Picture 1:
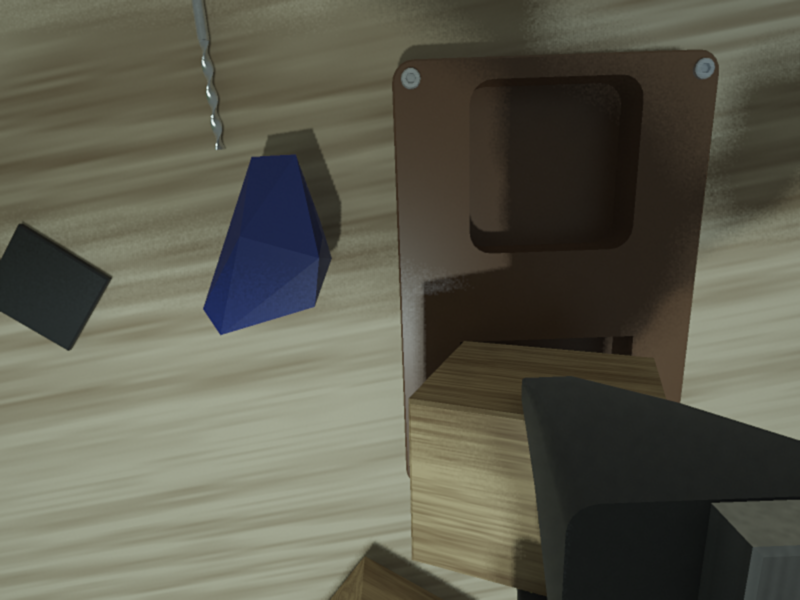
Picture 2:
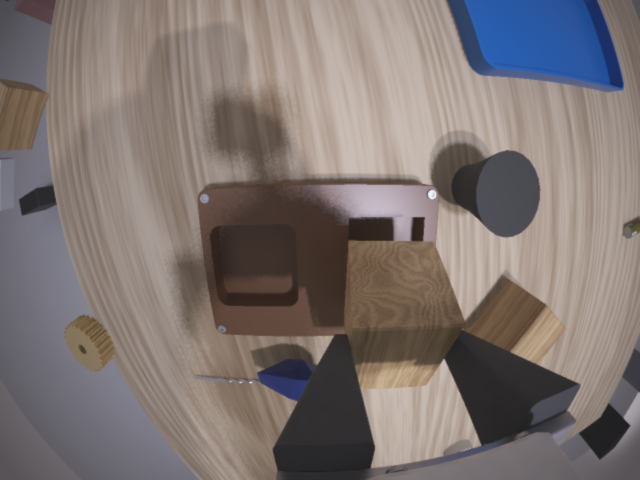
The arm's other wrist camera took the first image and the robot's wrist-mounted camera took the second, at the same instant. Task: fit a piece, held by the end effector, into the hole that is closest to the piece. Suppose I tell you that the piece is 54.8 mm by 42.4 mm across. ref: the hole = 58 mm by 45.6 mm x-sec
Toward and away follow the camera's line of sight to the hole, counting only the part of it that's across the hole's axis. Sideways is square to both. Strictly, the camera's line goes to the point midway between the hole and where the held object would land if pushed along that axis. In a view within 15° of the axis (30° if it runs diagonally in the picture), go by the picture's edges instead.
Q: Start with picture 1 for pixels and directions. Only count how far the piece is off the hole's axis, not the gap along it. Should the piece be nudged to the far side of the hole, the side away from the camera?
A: Yes
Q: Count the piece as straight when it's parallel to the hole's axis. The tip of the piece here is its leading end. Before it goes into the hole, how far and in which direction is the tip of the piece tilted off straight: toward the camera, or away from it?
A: 15° away from the camera
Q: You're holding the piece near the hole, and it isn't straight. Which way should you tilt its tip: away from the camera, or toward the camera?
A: toward
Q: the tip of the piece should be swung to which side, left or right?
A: left
